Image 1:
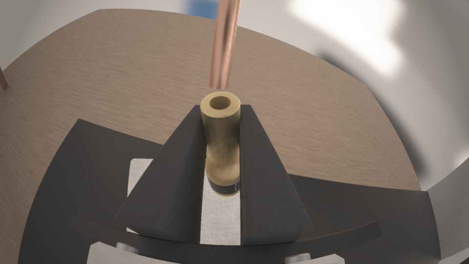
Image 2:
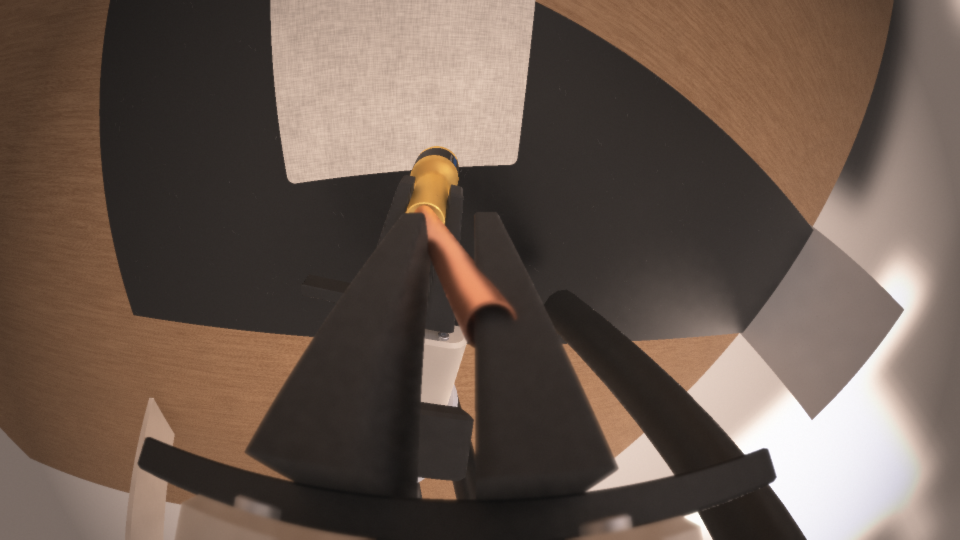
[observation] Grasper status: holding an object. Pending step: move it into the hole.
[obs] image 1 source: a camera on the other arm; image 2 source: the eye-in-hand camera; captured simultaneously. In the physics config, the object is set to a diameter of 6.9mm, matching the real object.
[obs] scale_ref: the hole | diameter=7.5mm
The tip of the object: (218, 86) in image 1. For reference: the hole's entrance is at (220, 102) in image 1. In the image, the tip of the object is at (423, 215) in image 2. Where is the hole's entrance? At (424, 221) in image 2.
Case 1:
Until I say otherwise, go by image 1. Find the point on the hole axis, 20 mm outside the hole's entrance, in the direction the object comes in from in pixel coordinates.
(216, 49)

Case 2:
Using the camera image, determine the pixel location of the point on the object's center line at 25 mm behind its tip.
(228, 15)

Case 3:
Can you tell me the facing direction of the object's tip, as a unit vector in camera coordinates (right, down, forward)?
[-0.14, 0.84, 0.52]

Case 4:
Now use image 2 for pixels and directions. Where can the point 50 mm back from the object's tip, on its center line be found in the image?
(448, 257)

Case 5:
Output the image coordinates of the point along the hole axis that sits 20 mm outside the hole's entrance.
(417, 250)

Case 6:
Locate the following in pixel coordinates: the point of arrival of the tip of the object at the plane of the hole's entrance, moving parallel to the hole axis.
(424, 210)

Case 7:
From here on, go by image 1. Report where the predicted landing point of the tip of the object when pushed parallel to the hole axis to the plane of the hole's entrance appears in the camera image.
(219, 95)

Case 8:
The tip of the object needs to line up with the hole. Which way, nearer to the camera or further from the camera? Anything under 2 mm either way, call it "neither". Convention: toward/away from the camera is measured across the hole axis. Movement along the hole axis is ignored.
nearer

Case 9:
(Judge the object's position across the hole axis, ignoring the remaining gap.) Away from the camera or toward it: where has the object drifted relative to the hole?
Away from it

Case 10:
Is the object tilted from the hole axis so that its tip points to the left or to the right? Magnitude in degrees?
left, 10°

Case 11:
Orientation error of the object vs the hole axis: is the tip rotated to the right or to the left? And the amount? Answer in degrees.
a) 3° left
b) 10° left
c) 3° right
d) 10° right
b

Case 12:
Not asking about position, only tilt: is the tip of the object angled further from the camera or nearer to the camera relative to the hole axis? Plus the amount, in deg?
nearer, 17°

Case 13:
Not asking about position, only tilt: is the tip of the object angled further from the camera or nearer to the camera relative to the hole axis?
nearer
